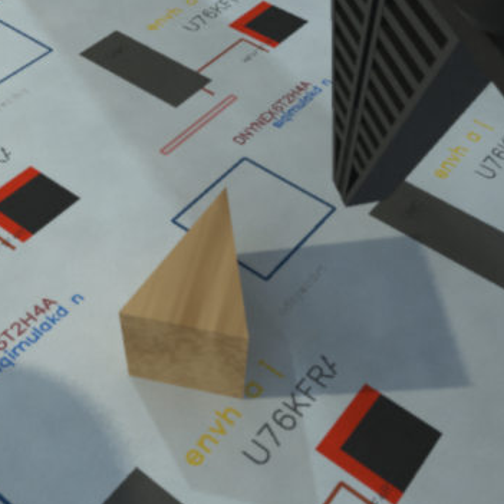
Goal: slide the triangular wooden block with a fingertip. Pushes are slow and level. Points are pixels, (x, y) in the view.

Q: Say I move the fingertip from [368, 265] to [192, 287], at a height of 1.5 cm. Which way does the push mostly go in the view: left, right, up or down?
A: left

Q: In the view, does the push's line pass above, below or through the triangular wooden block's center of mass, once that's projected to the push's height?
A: Above it

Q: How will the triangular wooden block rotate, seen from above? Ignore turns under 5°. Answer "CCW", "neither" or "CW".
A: CCW
